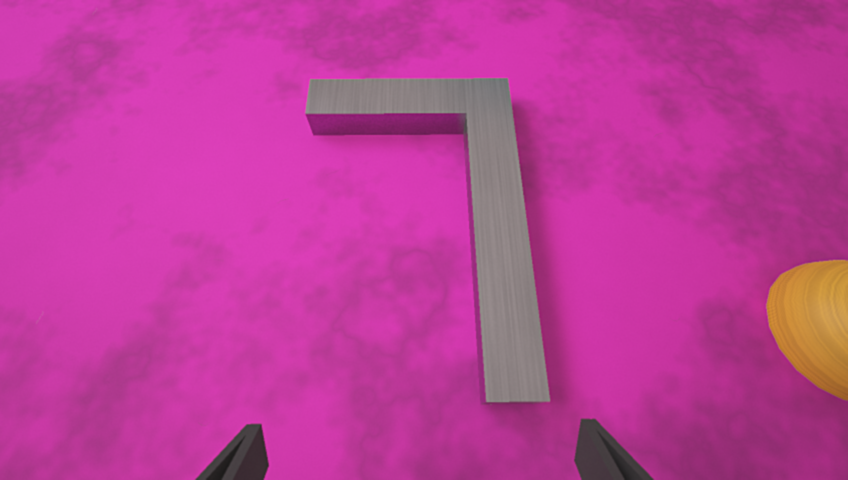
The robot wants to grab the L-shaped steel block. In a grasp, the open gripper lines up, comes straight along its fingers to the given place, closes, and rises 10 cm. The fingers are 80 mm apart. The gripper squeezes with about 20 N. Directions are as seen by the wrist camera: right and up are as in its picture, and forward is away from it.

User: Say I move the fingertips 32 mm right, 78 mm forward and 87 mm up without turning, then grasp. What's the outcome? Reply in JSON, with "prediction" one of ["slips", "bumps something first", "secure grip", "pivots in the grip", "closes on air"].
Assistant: {"prediction": "closes on air"}

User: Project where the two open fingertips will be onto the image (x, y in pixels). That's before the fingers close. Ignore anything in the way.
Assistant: (404, 162) and (583, 161)

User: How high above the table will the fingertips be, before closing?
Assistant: 28 mm

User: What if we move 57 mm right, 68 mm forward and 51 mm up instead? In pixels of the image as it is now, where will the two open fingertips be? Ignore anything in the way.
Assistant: (463, 242) and (651, 240)

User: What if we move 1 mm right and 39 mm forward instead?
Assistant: (312, 389) and (540, 386)

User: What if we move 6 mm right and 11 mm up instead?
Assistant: (287, 402) and (599, 397)

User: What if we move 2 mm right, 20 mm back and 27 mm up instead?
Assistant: (237, 364) and (621, 359)

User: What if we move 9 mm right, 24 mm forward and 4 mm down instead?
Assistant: (322, 420) and (576, 416)

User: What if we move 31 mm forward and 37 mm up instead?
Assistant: (301, 286) and (542, 283)
